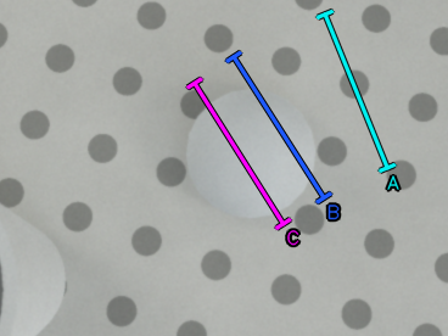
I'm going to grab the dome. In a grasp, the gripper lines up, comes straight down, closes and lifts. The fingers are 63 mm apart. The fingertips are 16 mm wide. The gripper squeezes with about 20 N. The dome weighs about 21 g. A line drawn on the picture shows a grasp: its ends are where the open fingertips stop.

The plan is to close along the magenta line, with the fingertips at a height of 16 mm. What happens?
It slips out of the fingers as they lift.
